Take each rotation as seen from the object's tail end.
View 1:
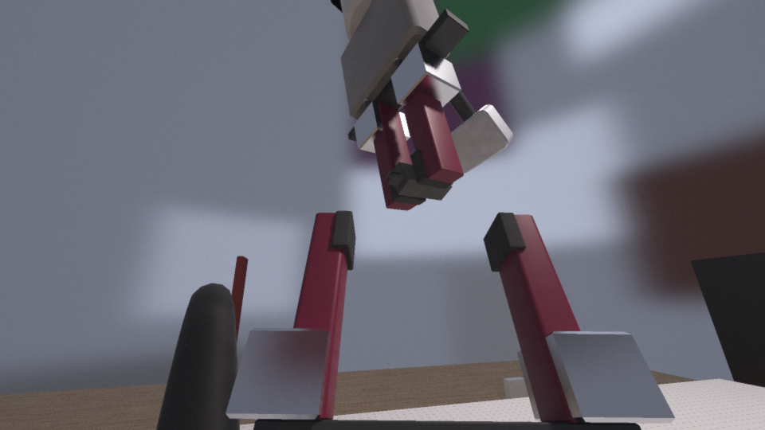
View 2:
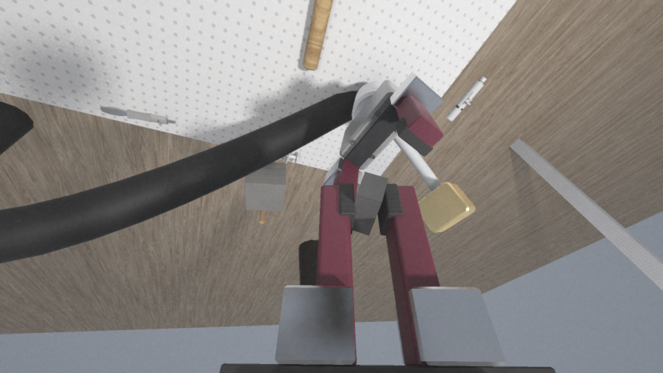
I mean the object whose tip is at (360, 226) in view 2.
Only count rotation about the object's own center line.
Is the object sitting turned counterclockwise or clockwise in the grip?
clockwise
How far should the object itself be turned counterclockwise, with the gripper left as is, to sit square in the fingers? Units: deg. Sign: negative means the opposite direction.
19
